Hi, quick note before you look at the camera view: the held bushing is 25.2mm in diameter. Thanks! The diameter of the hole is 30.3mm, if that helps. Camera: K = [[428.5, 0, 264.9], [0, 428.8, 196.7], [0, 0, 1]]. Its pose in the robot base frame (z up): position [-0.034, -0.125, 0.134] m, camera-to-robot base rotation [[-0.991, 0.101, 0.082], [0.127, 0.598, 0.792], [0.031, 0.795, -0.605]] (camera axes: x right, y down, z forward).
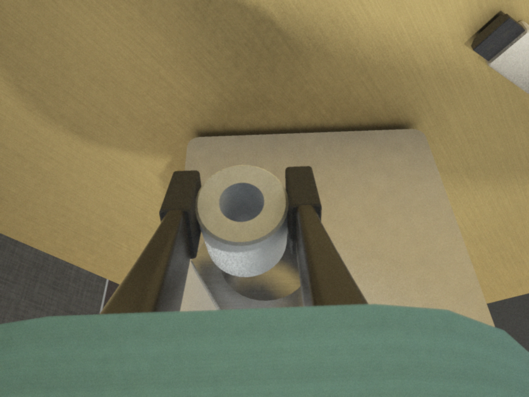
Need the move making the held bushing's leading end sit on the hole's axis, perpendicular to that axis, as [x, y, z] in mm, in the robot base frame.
[-5.7, 0.6, 1.9]

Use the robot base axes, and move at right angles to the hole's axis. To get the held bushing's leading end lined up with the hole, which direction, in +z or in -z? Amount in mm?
1.9 mm +z

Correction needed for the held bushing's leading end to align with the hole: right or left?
Right

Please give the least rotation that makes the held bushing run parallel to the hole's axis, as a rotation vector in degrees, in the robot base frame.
[6, -1, 0]

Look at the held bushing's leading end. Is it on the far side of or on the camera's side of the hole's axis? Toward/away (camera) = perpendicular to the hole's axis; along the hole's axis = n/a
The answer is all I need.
Far side

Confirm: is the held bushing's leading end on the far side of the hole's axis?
Yes

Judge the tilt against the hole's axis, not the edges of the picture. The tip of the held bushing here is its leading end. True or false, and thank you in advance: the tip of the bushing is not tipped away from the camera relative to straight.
False

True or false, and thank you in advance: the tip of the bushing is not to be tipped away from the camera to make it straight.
True
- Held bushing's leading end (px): x=246, y=238
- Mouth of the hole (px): x=265, y=257
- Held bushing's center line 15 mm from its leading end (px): x=243, y=216
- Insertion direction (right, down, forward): [0.02, 0.60, 0.80]
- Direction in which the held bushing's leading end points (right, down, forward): [0.02, 0.51, 0.86]
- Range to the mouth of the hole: 14.2 cm
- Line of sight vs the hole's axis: 29 degrees
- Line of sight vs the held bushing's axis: 26 degrees
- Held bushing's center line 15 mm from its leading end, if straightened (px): x=243, y=211
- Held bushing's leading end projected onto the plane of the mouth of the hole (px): x=248, y=253
